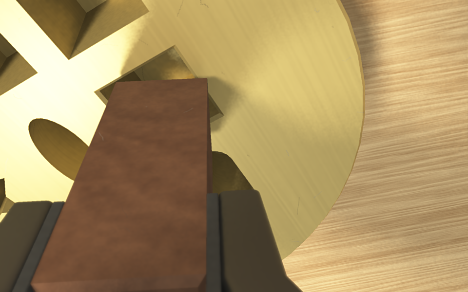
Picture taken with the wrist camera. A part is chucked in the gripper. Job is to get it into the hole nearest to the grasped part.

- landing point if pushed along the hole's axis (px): [166, 111]
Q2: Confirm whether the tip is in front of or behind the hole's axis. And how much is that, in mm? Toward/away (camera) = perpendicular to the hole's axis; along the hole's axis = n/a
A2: behind, 2.3 mm
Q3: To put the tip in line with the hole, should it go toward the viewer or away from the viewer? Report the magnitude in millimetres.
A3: toward, 2.3 mm
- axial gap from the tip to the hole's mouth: 3.5 mm
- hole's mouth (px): [161, 104]
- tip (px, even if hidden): [166, 117]
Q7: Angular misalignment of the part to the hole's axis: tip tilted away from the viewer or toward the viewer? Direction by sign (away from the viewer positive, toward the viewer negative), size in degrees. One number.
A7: 5
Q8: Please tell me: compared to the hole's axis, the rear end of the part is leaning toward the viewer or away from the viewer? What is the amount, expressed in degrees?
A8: toward, 5°
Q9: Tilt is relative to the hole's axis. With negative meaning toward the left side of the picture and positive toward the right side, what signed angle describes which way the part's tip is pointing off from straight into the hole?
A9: +4°
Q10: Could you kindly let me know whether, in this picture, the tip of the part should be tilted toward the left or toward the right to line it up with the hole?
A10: The tip should be tilted toward the left.
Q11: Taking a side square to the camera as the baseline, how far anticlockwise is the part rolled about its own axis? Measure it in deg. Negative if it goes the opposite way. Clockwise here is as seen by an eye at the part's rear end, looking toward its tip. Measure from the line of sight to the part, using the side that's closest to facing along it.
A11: 14
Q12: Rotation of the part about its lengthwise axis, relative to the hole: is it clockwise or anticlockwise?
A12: clockwise
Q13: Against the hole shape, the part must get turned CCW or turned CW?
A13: CCW
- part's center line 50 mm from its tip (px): [146, 244]
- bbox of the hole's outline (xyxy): [98, 49, 219, 151]
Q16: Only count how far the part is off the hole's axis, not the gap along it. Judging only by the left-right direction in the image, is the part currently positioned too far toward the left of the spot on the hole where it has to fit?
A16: No
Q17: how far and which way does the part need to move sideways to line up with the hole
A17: 1.6 mm left
